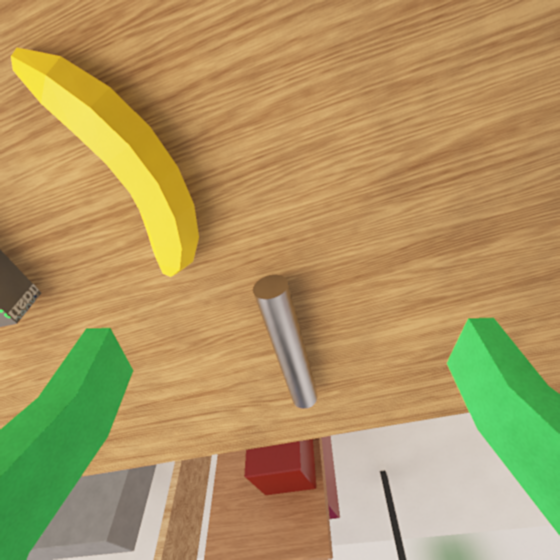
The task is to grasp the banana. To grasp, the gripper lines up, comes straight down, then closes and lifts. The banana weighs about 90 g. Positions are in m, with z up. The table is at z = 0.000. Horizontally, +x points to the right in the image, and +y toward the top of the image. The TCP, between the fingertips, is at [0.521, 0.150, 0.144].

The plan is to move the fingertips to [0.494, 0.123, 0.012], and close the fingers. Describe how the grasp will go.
A finger hits the banana on the way in.

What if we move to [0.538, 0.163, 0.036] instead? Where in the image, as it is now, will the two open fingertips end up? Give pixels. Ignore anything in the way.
[223, 161] and [412, 154]

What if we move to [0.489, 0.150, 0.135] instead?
[29, 326] and [339, 318]

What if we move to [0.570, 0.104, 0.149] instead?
[290, 438] and [553, 432]

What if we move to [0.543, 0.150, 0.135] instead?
[205, 327] and [518, 318]

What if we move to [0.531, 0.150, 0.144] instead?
[158, 350] and [492, 342]

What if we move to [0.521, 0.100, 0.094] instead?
[188, 330] and [380, 325]

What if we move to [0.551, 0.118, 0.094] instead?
[247, 304] and [455, 298]
